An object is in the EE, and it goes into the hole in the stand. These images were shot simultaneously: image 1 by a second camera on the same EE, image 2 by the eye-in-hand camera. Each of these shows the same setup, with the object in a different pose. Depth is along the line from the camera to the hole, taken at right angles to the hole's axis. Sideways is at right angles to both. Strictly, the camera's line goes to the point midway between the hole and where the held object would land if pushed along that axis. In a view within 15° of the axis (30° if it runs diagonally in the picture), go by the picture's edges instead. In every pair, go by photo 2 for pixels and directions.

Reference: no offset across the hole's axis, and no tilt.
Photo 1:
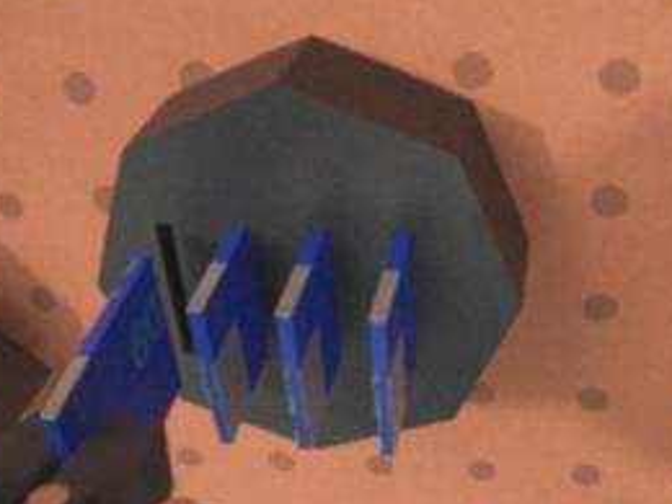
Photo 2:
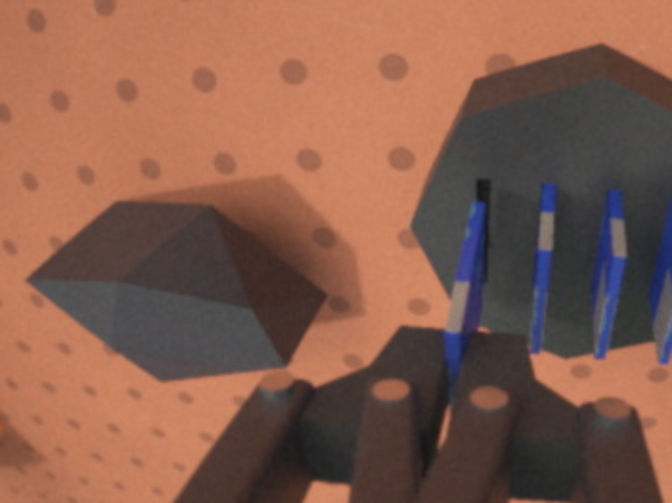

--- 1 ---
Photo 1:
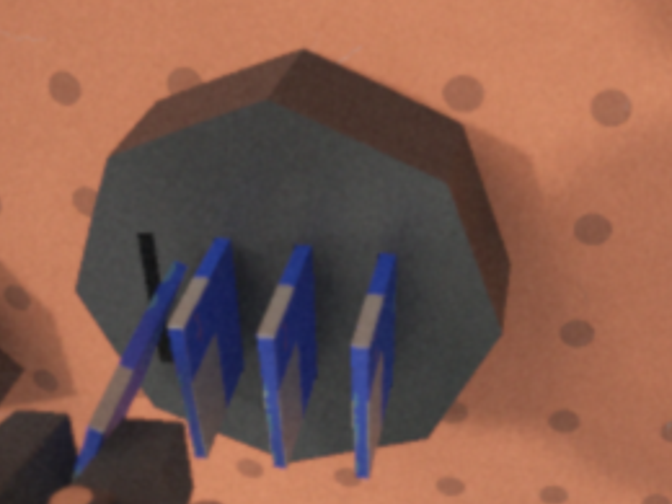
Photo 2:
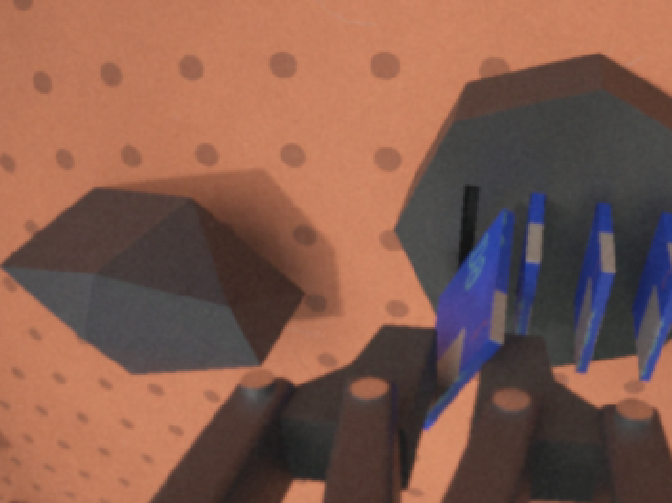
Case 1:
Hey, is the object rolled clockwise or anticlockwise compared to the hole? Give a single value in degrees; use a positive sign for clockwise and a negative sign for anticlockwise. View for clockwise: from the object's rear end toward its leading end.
25

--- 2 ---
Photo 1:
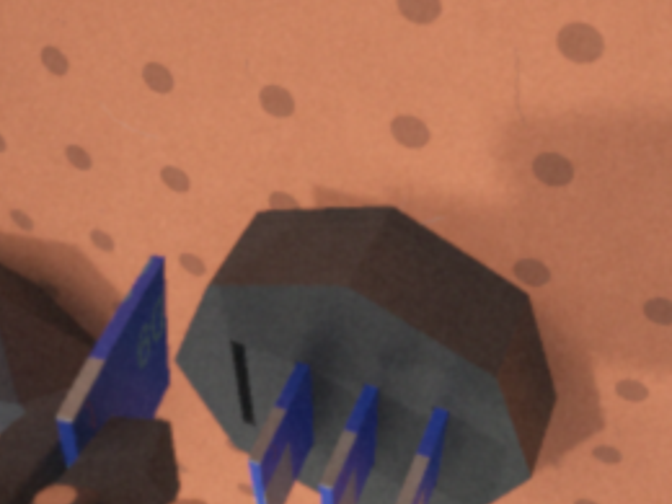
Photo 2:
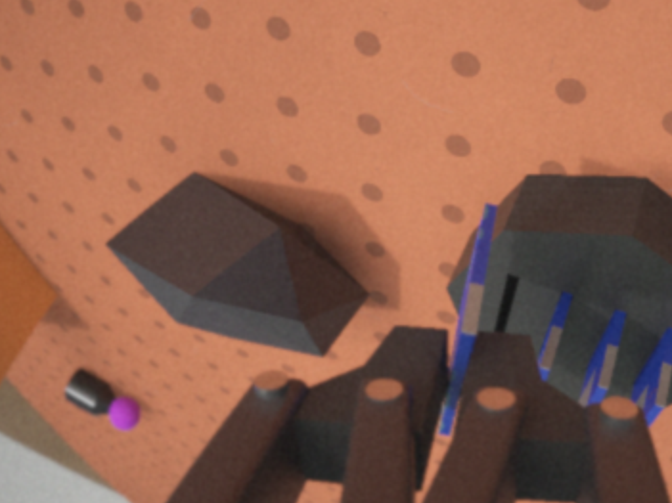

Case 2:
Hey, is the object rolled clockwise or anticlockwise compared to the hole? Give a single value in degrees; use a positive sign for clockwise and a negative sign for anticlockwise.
2

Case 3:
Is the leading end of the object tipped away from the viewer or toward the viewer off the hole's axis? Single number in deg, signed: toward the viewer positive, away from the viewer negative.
-12

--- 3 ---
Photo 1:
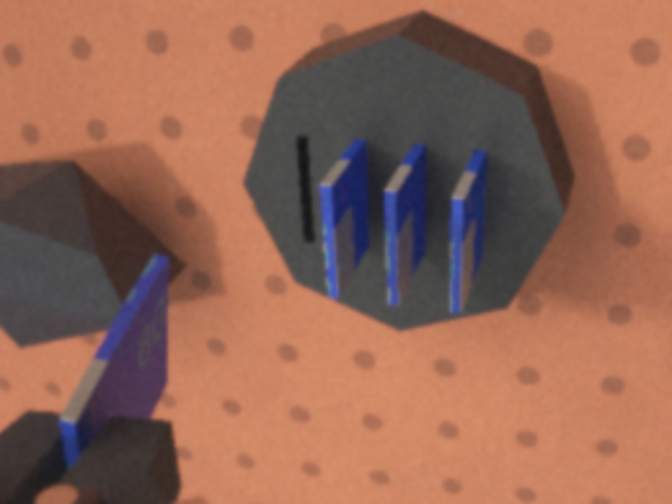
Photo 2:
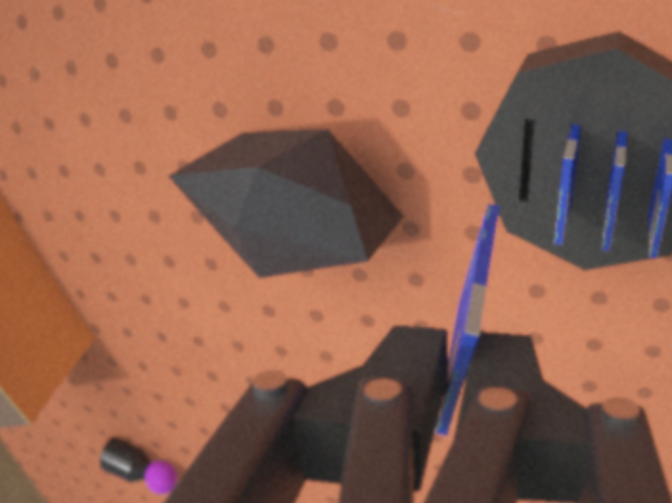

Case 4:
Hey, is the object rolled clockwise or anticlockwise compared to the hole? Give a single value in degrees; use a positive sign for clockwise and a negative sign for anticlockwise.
12

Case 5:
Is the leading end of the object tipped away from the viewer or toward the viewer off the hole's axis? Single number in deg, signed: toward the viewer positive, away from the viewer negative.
1

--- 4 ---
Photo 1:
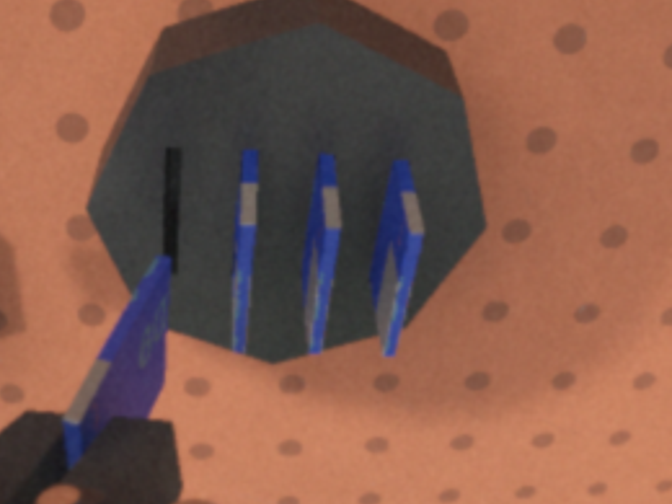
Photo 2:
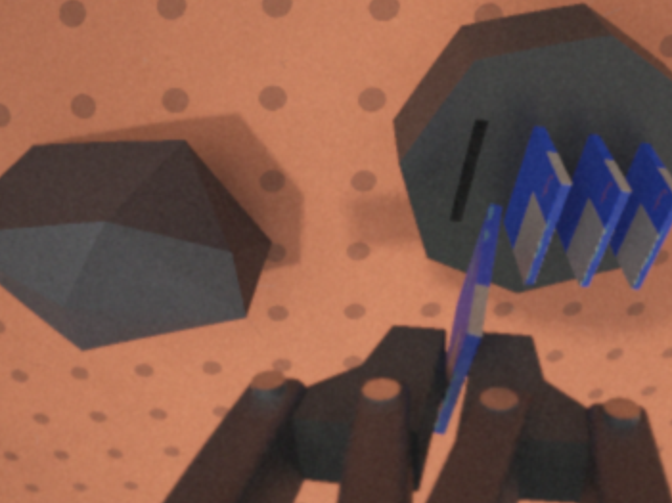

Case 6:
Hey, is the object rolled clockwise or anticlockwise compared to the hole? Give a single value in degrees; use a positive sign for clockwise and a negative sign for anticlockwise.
2

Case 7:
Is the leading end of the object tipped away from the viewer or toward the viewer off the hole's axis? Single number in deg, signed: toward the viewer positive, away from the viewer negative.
-7
